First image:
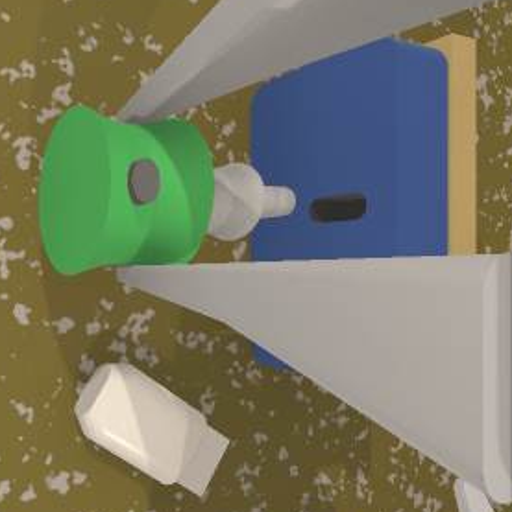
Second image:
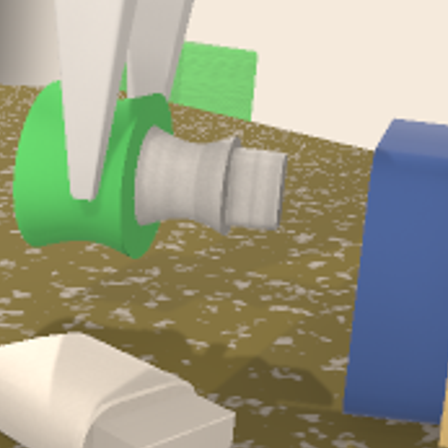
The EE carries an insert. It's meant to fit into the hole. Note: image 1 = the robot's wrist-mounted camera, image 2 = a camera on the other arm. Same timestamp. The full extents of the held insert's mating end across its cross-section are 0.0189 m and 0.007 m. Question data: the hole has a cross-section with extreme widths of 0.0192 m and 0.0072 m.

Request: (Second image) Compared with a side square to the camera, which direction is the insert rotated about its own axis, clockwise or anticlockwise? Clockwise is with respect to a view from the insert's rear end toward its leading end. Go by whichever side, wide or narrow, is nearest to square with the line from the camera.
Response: Clockwise
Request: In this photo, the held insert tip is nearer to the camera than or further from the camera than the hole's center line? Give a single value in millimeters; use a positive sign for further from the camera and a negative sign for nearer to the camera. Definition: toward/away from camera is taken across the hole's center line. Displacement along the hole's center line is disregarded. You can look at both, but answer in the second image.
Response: 0.0
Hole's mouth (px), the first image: (336, 208)
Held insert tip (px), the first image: (269, 204)
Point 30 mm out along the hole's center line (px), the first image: (247, 203)
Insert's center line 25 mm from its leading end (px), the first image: (186, 199)
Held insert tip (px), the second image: (281, 192)
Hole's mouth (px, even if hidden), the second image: (377, 203)
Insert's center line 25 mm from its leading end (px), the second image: (177, 179)
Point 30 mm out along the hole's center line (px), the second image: (253, 188)
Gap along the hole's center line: 23.1 mm
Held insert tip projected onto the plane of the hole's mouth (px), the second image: (377, 203)
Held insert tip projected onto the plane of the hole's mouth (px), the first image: (336, 208)
